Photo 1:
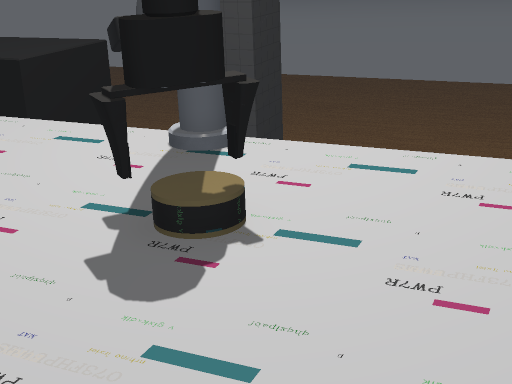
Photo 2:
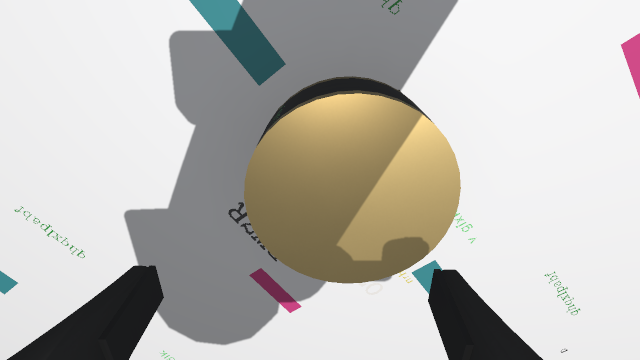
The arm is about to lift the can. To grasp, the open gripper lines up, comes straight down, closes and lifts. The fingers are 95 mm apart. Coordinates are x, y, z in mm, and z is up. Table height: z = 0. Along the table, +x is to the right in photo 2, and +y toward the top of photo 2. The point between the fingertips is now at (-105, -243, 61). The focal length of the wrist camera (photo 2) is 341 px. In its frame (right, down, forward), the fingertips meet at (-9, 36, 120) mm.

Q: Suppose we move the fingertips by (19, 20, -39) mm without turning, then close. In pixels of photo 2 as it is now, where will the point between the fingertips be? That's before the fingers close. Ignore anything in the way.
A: (344, 182)

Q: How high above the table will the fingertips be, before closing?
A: 22 mm

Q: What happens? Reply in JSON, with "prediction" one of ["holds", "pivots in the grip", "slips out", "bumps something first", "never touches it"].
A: {"prediction": "holds"}
